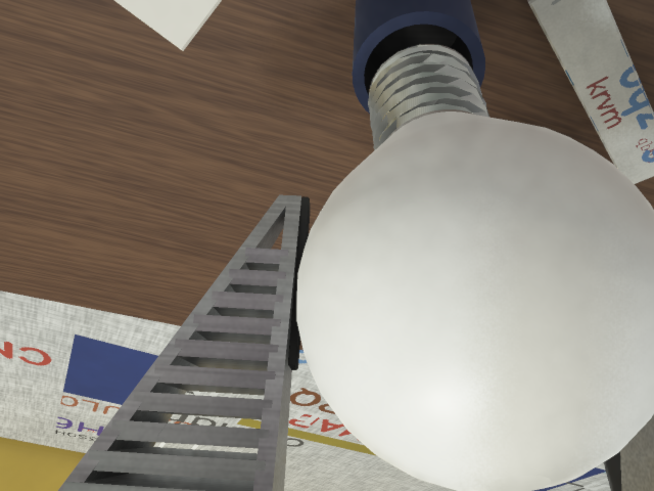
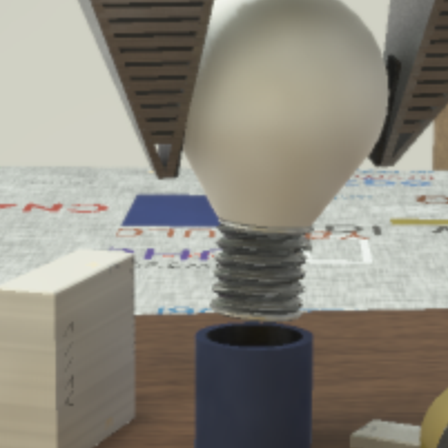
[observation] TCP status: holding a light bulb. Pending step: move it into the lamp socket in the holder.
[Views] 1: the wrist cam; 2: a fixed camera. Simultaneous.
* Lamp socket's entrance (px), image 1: (417, 76)
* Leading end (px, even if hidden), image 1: (420, 90)
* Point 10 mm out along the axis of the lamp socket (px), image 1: (420, 99)
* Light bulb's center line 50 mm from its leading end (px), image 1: (460, 253)
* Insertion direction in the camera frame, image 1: [0.06, -0.76, 0.64]
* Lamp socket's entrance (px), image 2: (254, 335)
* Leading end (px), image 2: (255, 312)
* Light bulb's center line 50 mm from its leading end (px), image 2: (273, 130)
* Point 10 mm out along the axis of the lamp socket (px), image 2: (254, 300)
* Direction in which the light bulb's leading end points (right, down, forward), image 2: [-0.09, 0.97, 0.23]
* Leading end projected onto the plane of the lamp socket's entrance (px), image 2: (255, 335)
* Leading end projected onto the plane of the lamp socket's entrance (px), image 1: (418, 76)
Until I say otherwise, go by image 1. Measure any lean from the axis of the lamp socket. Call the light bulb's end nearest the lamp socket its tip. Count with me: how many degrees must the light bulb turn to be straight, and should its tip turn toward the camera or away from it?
2 degrees, away from the camera.
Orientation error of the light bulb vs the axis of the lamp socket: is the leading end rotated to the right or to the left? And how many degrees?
Left, 5 degrees
